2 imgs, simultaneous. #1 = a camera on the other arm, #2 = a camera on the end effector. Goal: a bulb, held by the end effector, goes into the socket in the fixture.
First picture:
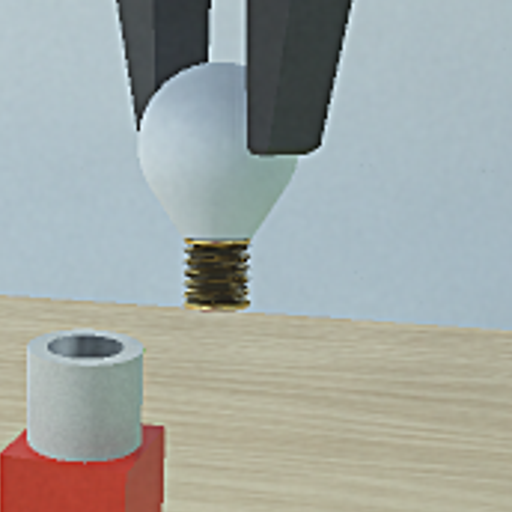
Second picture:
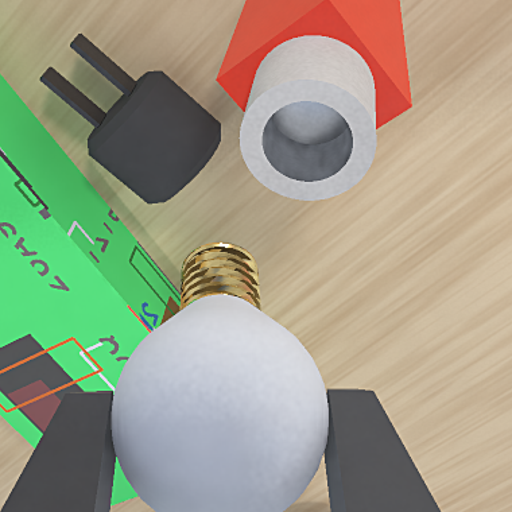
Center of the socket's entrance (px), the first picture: (85, 346)
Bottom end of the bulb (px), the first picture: (216, 306)
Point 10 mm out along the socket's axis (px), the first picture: (86, 291)
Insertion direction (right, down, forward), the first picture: [-0.01, 0.95, 0.32]
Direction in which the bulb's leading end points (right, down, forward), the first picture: [0.00, 0.99, 0.16]
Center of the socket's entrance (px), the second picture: (307, 142)
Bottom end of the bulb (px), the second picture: (220, 270)
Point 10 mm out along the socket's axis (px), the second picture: (303, 176)
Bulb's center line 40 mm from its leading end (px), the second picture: (220, 502)
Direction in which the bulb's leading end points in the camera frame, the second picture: [-0.03, -0.57, 0.82]
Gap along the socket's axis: 7.8 mm
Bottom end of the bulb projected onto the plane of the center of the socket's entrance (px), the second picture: (227, 241)
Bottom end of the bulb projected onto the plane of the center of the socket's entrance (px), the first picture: (214, 350)
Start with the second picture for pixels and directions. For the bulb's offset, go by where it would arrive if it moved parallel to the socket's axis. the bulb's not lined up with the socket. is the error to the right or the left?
to the left
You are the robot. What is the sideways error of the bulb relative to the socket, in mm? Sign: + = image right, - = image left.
-9.2 mm
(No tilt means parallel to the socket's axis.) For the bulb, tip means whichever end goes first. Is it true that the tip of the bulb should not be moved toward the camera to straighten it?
Yes
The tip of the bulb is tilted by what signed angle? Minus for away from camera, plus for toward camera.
+3°
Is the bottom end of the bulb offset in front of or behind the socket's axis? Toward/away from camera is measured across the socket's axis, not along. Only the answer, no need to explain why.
Behind
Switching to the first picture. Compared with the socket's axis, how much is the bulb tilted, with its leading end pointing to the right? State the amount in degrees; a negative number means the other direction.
1
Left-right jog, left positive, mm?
22.4 mm
